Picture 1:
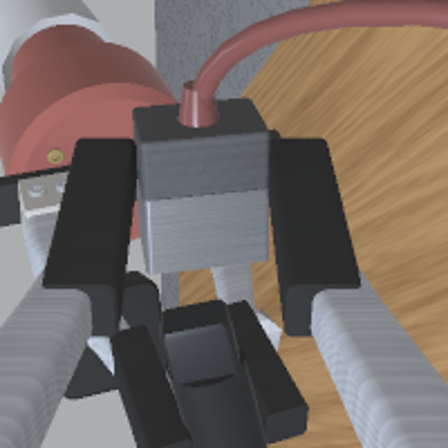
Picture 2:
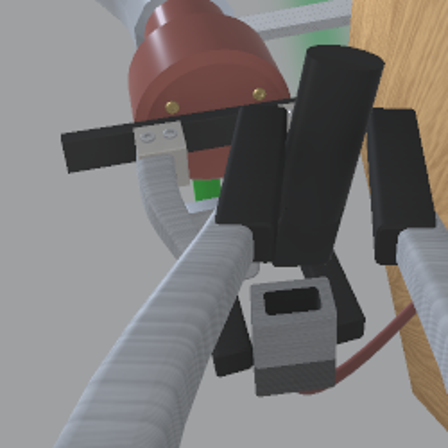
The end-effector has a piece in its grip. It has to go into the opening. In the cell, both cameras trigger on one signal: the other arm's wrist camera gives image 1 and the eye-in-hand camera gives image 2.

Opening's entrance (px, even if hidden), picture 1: (201, 243)
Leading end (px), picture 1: (193, 316)
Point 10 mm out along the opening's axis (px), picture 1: (203, 291)
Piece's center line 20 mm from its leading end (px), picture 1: (213, 389)
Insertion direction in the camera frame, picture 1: [-0.02, -0.94, -0.34]
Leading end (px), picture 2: (296, 255)
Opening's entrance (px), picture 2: (292, 300)
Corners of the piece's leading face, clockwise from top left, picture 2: (266, 245), (317, 243), (326, 265), (273, 267)
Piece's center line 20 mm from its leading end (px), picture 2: (314, 181)
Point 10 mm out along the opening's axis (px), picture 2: (292, 269)
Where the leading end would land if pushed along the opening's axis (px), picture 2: (296, 335)
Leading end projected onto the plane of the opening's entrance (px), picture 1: (189, 211)
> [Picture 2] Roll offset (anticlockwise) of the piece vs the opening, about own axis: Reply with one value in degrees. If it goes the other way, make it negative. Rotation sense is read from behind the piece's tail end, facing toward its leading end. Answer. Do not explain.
8
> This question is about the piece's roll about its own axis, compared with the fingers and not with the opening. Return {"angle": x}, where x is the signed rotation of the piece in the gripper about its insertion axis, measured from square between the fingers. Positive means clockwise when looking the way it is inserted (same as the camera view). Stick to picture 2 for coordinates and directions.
{"angle": -18}
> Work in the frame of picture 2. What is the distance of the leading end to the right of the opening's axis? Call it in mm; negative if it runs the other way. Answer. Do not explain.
1.0
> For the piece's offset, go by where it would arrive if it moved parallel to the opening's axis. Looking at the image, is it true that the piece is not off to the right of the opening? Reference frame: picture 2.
No
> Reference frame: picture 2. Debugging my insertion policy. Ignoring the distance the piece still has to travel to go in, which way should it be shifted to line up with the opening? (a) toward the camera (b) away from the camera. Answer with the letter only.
b
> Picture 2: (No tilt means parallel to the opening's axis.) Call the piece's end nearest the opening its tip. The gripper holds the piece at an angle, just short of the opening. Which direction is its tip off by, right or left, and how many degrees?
Left, 11 degrees
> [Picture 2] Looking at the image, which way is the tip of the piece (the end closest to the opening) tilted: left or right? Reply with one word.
left
